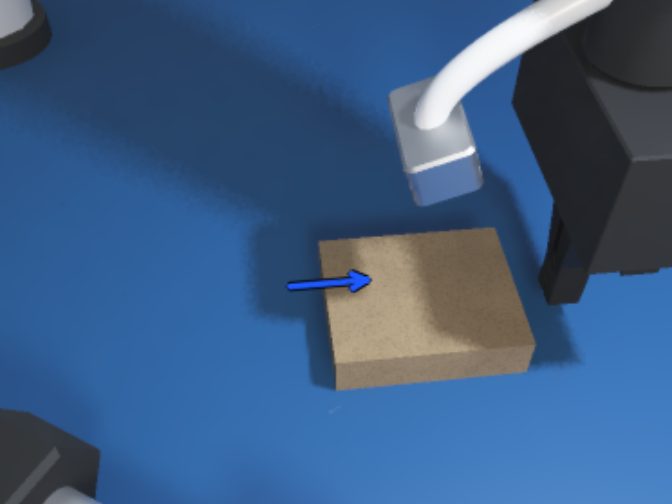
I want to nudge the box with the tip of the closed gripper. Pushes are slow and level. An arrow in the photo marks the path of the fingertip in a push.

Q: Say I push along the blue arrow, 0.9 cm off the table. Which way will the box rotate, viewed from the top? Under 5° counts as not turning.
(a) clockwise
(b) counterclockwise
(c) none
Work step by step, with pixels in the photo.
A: The push goes from (289, 286) to (366, 279).
In the photo, it goes mostly right.
The center of mass is at (419, 304). Projected to the push's height, it's at (418, 308).
The push's line passes above the center of mass.
Pushing right, above the center of mass, turns it clockwise.
Answer: a
